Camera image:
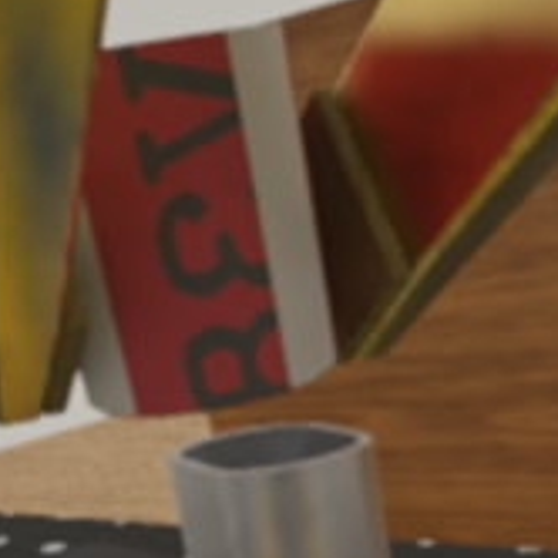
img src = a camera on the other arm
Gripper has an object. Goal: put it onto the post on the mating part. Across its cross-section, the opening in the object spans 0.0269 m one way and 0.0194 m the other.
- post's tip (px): [267, 446]
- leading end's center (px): [215, 364]
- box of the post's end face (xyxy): [168, 423, 372, 473]
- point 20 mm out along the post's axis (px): [234, 251]
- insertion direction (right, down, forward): [0.14, 0.95, 0.28]
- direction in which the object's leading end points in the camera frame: [0.14, 0.90, 0.41]
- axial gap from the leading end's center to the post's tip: 10 mm
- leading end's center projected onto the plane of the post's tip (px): [233, 460]

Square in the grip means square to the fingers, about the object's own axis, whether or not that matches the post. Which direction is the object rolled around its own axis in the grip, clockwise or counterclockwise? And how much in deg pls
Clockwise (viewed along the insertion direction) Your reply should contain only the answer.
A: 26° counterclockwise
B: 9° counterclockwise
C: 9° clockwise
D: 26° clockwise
D

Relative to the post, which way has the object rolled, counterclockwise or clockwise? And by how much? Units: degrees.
clockwise, 27°

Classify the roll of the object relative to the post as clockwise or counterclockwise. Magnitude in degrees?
clockwise, 27°

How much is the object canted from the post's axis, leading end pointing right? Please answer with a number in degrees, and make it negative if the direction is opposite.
1

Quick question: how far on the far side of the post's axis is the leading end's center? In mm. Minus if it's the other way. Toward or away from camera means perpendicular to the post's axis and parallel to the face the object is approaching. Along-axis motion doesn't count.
-5

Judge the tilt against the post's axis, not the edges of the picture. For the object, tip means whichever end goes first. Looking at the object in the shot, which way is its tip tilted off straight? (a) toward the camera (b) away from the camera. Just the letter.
b

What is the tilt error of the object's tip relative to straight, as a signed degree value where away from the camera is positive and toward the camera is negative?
+8°

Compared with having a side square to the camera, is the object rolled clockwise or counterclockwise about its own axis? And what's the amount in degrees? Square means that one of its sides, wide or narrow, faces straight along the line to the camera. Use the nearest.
clockwise, 6°

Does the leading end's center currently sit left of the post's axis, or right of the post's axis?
left
